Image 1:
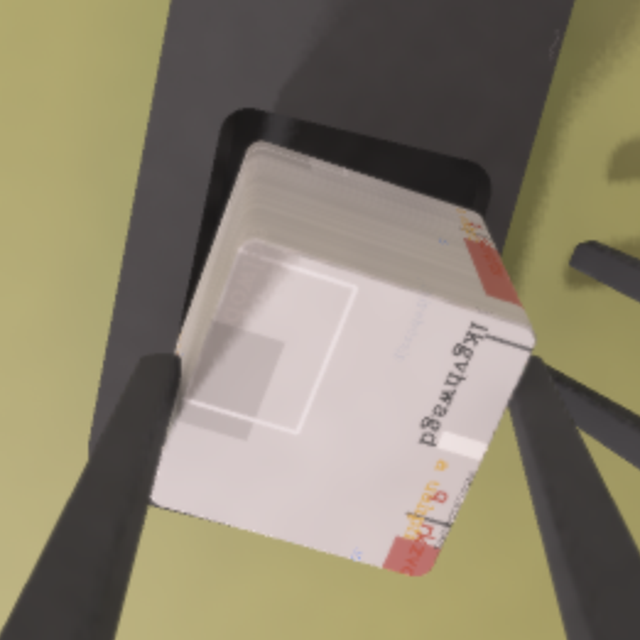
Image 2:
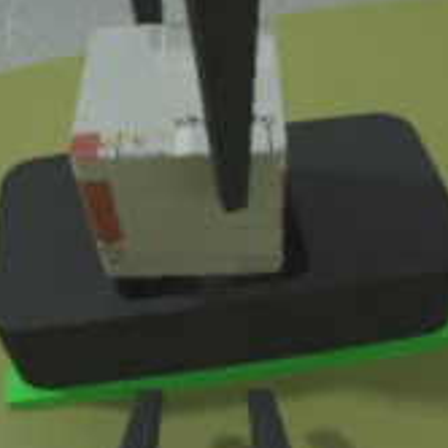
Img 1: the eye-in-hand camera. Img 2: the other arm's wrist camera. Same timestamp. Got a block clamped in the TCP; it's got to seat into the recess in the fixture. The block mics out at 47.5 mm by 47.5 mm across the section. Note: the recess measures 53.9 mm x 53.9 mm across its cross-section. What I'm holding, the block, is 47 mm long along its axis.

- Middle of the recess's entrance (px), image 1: (331,261)
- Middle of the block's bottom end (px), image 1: (328,285)
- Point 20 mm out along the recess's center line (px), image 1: (321,302)
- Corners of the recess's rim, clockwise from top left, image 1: (225,101), (498,167), (430,411), (175,348)
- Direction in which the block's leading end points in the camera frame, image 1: [-0.05, -0.29, 0.95]
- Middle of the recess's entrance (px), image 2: (204,219)
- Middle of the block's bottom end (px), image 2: (194,206)
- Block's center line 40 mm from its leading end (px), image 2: (181,104)
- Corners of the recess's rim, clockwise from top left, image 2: (111,172), (277,150), (314,275), (116,302)
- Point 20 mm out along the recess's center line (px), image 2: (198,167)
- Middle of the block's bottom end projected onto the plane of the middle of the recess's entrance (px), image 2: (196,221)
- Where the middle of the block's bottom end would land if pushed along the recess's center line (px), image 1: (331,273)
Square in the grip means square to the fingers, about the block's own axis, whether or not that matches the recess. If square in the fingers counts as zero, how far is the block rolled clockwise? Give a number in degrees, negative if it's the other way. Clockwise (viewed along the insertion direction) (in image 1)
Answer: 20
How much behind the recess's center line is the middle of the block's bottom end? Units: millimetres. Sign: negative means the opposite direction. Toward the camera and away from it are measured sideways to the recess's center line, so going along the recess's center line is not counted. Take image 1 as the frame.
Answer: 2.5
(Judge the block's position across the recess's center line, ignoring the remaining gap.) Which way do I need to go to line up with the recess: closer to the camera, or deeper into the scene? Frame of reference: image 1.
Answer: Closer to the camera.
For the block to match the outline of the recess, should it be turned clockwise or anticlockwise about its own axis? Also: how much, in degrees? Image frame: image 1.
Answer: Anticlockwise, 8°
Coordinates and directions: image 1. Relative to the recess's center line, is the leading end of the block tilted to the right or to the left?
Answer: Left
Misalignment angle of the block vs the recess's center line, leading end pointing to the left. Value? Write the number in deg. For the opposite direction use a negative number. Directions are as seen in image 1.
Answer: 8
